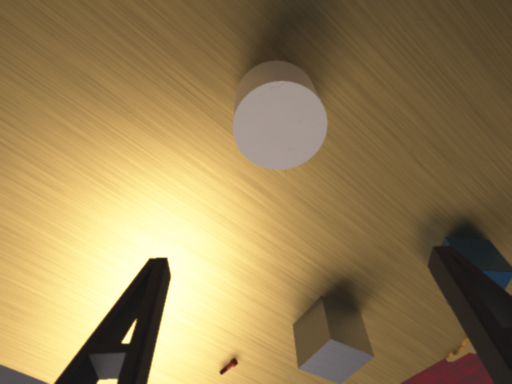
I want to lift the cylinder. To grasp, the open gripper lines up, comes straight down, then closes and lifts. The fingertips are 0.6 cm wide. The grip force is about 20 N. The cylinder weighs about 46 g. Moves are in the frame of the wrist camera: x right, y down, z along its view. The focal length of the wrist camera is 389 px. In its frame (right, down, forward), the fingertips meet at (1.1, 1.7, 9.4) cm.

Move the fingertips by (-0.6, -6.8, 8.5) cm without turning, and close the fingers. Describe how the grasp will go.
It slips out as the fingers close.

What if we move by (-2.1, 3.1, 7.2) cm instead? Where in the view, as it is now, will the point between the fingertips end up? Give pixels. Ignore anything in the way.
(232, 304)

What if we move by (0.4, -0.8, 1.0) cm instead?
(309, 226)

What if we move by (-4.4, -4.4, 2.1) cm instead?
(144, 99)
